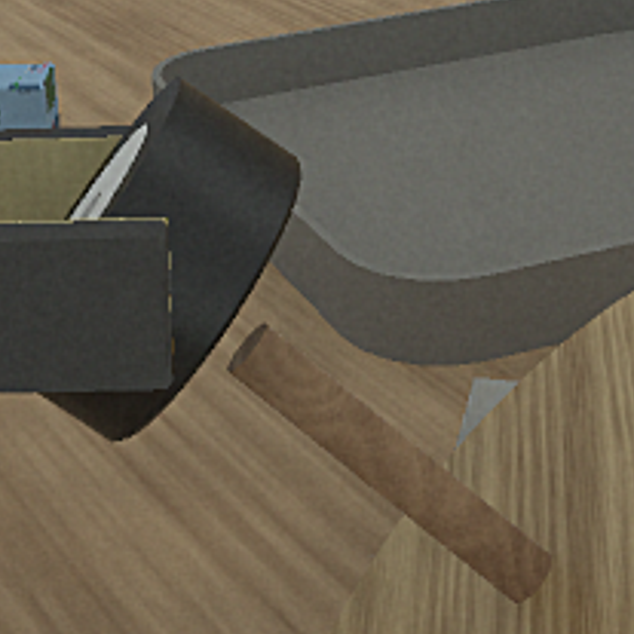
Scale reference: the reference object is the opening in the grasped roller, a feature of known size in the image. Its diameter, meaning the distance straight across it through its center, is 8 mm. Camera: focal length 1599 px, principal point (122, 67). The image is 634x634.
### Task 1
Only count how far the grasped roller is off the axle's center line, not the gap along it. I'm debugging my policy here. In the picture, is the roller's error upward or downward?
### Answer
Upward

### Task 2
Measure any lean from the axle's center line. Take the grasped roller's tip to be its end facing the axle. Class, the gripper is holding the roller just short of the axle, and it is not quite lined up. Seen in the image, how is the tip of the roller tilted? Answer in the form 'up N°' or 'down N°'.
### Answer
up 5.0°

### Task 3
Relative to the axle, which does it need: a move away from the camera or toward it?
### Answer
toward

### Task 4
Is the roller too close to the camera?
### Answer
No.

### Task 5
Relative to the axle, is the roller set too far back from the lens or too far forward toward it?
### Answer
Too far back from the lens, 4.3 mm.
